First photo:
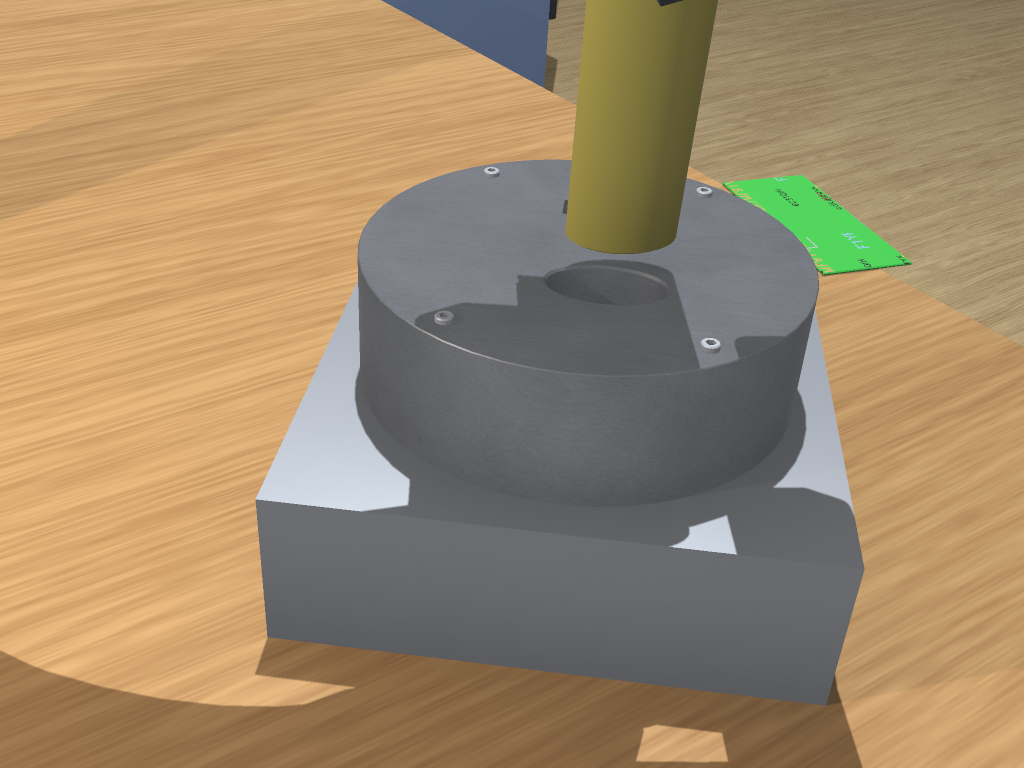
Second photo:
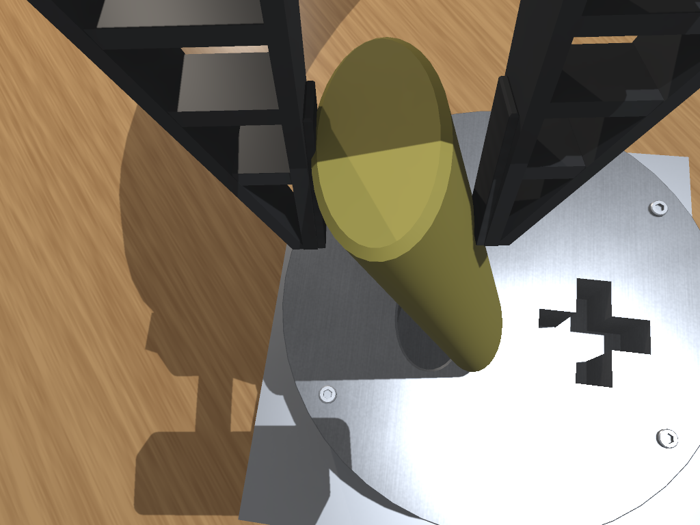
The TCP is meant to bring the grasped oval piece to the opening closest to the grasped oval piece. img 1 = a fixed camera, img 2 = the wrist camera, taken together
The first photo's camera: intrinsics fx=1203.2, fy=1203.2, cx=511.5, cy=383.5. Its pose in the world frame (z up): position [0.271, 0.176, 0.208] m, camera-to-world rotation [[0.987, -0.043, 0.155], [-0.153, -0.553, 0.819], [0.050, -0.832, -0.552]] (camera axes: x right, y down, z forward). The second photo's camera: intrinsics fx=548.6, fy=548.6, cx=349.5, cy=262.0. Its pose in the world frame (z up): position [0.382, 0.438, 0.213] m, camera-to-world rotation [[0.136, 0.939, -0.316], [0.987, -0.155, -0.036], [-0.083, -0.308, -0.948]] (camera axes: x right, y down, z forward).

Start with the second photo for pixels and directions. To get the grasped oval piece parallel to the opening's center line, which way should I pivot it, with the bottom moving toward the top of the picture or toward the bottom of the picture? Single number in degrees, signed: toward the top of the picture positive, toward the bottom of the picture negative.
1
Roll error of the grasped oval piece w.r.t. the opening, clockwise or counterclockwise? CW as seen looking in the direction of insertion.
counterclockwise
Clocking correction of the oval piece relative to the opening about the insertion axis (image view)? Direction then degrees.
CW 8 deg
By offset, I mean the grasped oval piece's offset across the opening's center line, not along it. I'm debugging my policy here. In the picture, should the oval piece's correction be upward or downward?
Upward
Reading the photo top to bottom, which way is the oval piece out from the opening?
Toward the bottom
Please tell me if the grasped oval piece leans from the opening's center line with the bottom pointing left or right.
right
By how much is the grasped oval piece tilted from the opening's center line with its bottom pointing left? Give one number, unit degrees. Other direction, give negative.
-13
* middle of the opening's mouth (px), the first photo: x=606, y=284
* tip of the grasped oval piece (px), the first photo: x=620, y=236
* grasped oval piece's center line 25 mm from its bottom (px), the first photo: x=630, y=161
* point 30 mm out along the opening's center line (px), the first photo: x=617, y=182
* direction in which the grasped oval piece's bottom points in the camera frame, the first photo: [-0.04, 0.68, 0.73]
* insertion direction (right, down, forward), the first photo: [-0.05, 0.83, 0.55]
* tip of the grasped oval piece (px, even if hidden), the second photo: x=469, y=317
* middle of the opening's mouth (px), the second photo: x=431, y=313
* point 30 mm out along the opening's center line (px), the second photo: x=438, y=286
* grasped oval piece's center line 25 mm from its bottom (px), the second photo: x=458, y=294
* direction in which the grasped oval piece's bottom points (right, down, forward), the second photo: [0.31, 0.31, 0.90]
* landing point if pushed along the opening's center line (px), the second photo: x=465, y=324
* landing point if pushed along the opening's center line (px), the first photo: x=616, y=267
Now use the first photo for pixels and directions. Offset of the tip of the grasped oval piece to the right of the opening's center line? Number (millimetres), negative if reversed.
2.2
